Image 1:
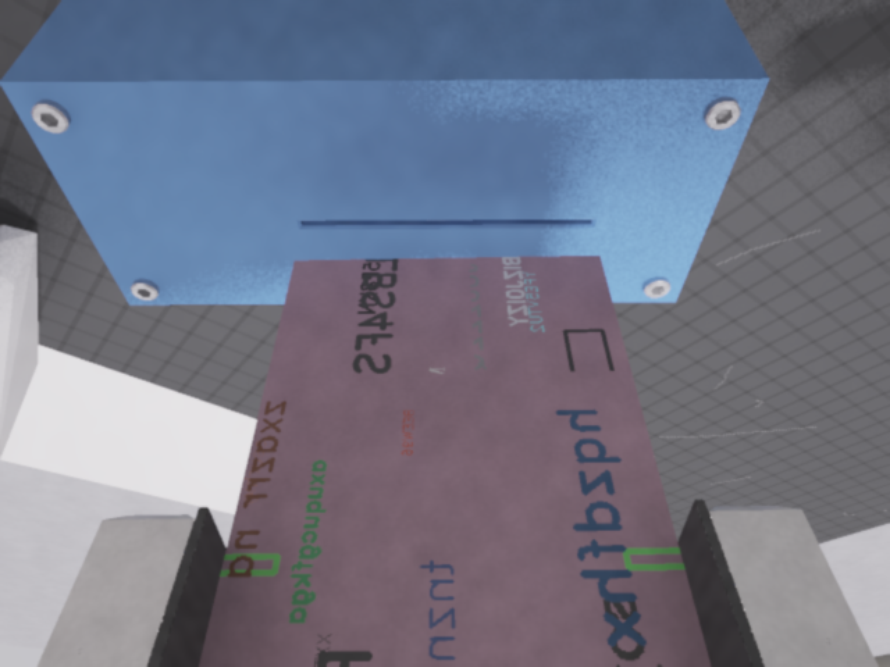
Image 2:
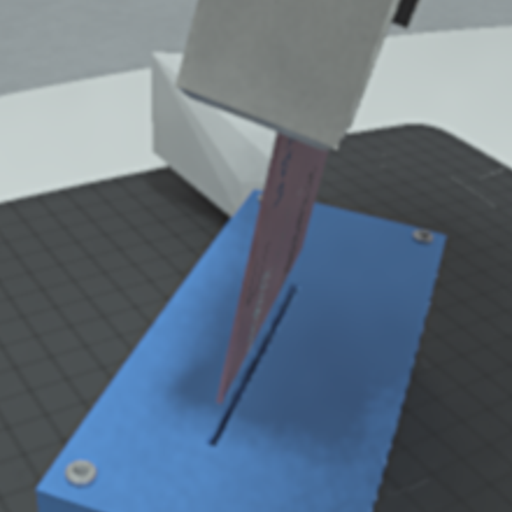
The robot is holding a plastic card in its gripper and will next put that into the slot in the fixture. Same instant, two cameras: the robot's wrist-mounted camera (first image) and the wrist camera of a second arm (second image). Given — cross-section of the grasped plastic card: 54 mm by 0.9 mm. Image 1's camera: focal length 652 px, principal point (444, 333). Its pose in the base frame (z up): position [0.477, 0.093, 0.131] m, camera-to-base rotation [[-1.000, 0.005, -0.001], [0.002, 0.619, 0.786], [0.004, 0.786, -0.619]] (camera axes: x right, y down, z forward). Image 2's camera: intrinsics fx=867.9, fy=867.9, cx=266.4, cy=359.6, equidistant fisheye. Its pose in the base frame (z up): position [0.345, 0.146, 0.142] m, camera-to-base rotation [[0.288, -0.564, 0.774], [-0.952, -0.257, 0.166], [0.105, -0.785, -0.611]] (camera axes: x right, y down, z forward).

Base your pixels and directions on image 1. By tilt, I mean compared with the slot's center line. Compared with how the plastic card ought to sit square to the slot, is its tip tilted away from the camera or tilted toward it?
Away from the camera
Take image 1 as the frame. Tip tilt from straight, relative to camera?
6° away from the camera.
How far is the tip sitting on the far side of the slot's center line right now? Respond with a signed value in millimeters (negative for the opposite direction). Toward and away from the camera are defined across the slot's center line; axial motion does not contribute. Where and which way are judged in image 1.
0
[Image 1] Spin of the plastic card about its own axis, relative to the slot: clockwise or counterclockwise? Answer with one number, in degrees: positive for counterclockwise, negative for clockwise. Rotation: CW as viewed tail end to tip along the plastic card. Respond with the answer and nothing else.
1
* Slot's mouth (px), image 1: (446, 224)
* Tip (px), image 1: (447, 259)
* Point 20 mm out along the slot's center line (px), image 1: (447, 305)
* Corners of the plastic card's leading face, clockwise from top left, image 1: (302, 259), (592, 254), (591, 258), (303, 263)
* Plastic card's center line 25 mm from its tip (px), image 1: (448, 365)
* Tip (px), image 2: (264, 316)
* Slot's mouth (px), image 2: (259, 354)
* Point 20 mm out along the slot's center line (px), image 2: (270, 267)
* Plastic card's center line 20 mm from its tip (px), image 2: (286, 226)
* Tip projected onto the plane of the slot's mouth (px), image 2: (259, 354)
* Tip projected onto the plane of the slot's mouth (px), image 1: (446, 223)
